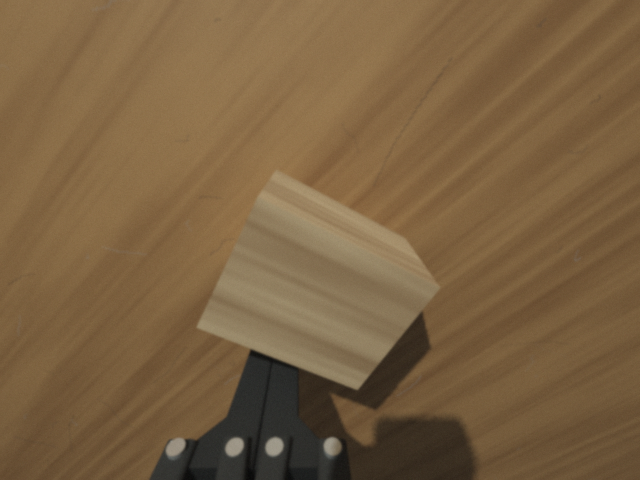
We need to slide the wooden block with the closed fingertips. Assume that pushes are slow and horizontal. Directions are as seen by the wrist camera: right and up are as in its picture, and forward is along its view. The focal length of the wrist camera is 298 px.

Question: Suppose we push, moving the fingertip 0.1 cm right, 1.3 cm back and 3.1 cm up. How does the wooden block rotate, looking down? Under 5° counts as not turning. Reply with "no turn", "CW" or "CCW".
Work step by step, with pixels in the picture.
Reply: The push goes from (276, 359) to (275, 288).
In the picture, it goes mostly up.
The center of mass is at (315, 275). Projected to the push's height, it's at (315, 269).
The push's line passes left of the center of mass.
Pushing up, left of the center of mass, turns it clockwise.
Answer: CW
